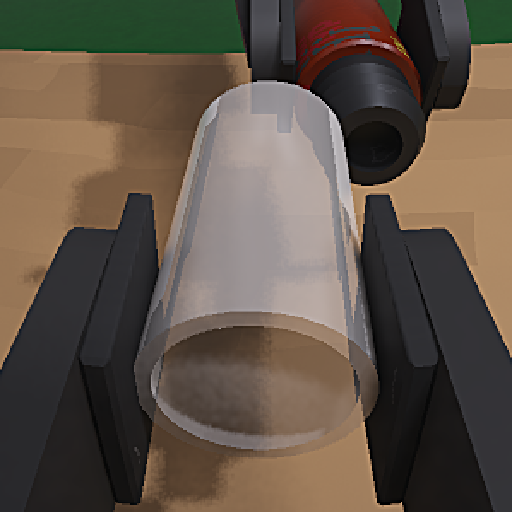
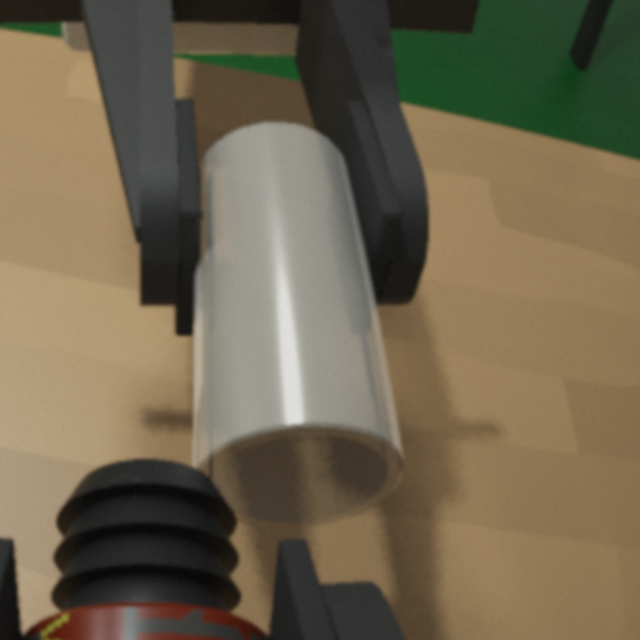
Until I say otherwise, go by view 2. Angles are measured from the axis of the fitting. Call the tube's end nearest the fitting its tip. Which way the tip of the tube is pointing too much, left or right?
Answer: It points too much to the left.
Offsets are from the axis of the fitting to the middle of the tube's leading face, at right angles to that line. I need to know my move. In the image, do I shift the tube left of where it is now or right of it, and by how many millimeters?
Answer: Left of it, 15 mm
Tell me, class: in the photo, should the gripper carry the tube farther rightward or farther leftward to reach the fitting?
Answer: It should carry it farther leftward.
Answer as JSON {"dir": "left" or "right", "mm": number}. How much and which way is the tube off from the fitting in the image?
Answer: {"dir": "right", "mm": 15}
